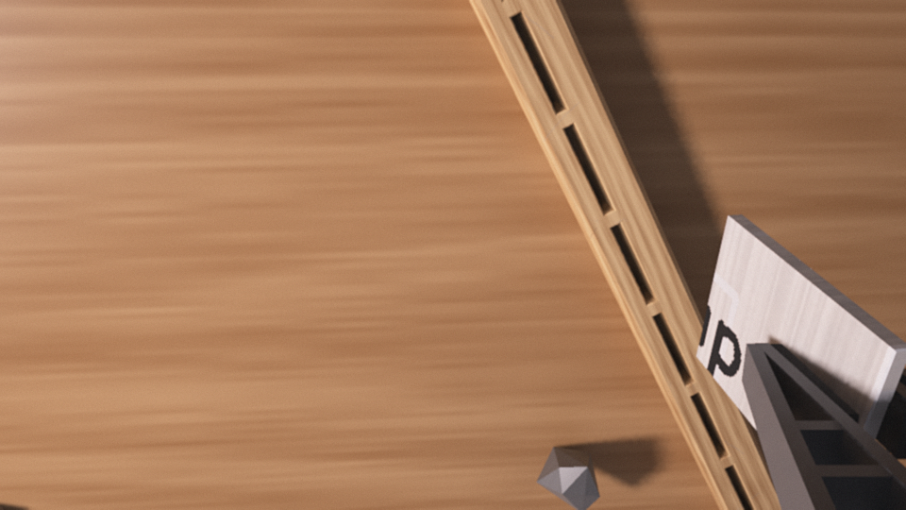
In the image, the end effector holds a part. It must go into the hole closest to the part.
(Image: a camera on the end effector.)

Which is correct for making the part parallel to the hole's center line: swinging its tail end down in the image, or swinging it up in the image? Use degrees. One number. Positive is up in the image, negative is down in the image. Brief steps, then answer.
Leading end at x=717, y=288
10 mm back along its center line: x=755, y=326
If it were straight, that would be at x=748, y=318
The difference has a component of 8.9 px down in the image
At about 6.8 px/mm, that's 8.9 / 6.8 = 1.3 mm
Its tail end leans asin(1.3 / 10) = 7° that way, so its leading end points up in the image
Answer: 7
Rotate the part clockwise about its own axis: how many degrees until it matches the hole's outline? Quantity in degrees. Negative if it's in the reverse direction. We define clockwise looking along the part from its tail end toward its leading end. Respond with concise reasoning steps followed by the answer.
Across its leading end, its midline runs from x=701, y=354 to x=734, y=214
Matched to the hole, that would run from x=737, y=343 to x=694, y=226
So it's rolled about 28° clockwise
Answer: -28
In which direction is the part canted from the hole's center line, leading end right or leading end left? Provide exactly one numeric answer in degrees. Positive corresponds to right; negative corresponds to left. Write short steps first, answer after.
Leading end at x=717, y=288
10 mm back along its center line: x=755, y=326
If it were straight, that would be at x=748, y=318
The difference has a component of 8.8 px right
At about 7.24 px/mm, that's 8.8 / 7.24 = 1.2 mm
Its tail end leans asin(1.2 / 10) = 7° that way, so its leading end points left
Answer: -7
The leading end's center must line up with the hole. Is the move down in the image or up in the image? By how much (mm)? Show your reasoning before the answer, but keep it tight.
Leading end at x=717, y=288, hole at x=589, y=170
Gap along the axis ≈ 73.1 mm
Pushed straight in, it lands at x=592, y=167
Its miss has a component of 3.5 px up in the image
Scale that way ≈ 4.03 px/mm
Offset = 3.5 / 4.03 = 0.9 mm
Answer: Down, 0.9 mm
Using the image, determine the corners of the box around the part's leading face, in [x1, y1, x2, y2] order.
[695, 213, 741, 355]
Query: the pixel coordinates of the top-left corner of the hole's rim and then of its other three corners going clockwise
x=563, y=129, x=574, y=123, x=614, y=210, x=604, y=215
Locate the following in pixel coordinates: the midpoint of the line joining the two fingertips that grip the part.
x=797, y=361
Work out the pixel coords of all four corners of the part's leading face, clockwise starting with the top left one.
x=727, y=214, x=741, y=213, x=708, y=354, x=695, y=355
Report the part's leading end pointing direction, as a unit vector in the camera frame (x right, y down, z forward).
[-0.19, -0.47, 0.86]
